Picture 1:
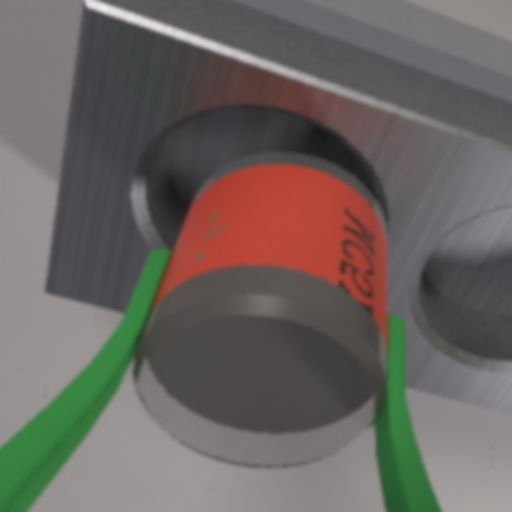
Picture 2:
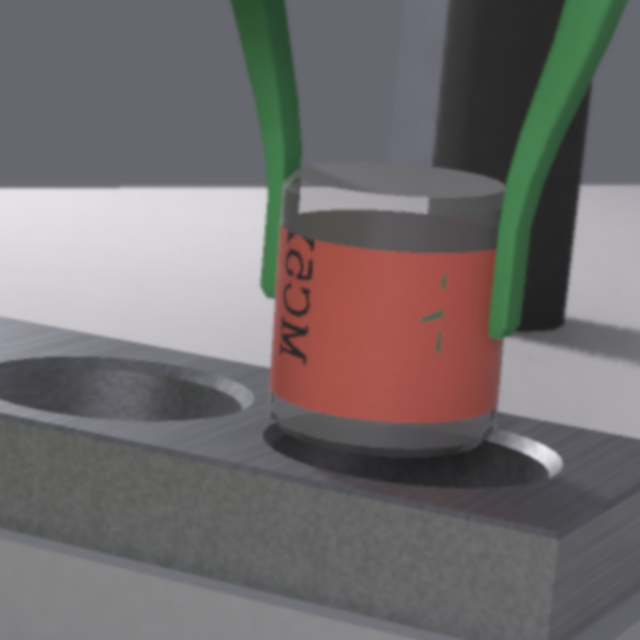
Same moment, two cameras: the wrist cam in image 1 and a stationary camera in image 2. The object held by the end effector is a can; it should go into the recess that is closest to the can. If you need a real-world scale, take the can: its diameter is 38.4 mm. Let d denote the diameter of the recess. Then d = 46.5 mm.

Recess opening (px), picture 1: (261, 216)
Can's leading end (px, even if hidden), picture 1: (289, 230)
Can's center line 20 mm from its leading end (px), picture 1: (277, 298)
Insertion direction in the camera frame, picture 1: [0.01, -0.61, 0.79]
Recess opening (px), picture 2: (412, 447)
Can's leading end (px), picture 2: (380, 428)
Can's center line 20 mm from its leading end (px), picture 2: (389, 313)
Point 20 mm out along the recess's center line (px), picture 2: (424, 331)
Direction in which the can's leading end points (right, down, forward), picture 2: [-0.06, 0.97, 0.25]
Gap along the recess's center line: 2 mm
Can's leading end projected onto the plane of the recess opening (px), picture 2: (379, 441)
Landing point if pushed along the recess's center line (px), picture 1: (291, 224)
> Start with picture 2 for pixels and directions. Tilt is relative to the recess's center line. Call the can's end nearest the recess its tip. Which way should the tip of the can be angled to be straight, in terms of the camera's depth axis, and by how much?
Toward the camera, 1.8°
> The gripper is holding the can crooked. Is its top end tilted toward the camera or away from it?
toward
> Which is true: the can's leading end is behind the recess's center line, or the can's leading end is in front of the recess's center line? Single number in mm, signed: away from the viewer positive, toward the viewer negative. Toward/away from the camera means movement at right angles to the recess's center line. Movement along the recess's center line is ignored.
2
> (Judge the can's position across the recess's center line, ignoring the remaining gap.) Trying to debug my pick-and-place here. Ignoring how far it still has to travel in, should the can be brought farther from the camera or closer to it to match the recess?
Closer
